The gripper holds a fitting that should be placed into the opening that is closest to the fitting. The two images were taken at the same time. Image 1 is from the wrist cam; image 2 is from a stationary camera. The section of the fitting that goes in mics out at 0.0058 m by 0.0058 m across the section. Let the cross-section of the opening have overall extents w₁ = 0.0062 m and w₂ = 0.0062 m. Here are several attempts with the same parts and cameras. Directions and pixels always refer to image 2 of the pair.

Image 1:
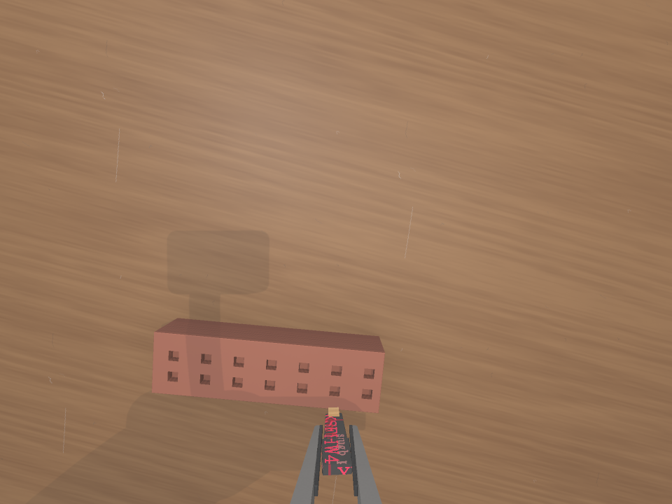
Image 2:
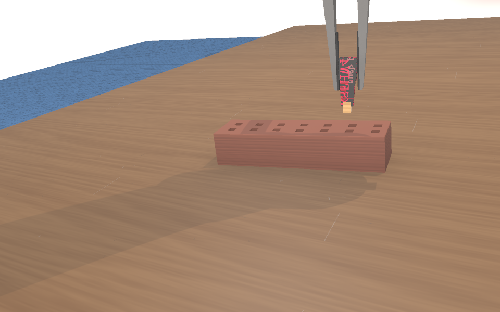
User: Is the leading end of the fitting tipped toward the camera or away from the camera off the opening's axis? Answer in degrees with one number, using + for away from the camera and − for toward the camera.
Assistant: 1
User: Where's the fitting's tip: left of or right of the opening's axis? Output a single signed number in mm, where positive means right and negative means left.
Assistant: -0.9
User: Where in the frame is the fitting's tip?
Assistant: (347, 112)
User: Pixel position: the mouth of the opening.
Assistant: (349, 131)

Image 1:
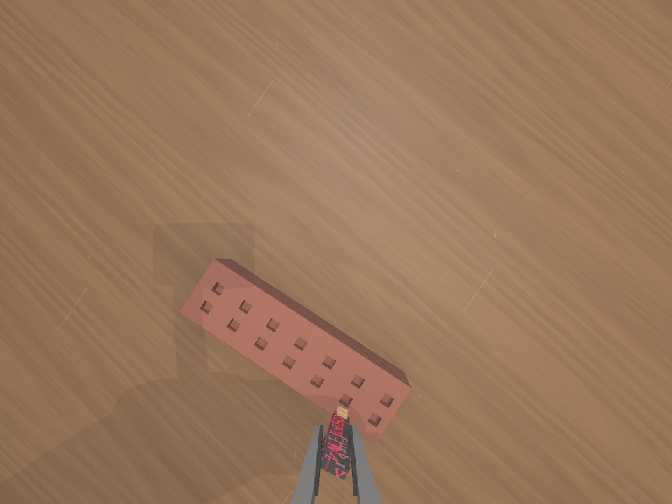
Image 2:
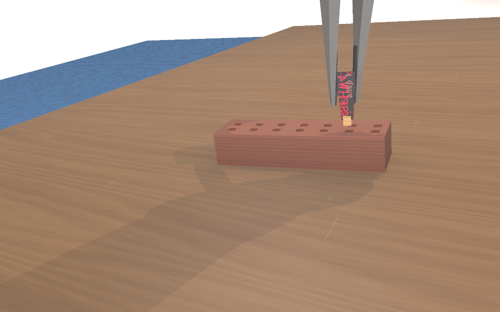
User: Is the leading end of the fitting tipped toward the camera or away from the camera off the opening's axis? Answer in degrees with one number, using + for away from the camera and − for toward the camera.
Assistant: 8
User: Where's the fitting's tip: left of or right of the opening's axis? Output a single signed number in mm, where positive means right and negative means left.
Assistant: -1.0
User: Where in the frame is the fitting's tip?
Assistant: (347, 124)
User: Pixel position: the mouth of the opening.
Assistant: (349, 131)
